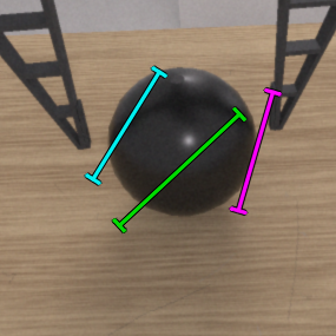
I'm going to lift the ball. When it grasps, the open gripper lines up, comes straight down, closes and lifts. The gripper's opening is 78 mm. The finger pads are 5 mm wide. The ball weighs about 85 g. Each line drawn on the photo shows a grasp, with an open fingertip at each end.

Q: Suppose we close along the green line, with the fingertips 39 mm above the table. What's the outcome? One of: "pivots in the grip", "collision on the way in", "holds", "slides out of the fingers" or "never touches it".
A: collision on the way in
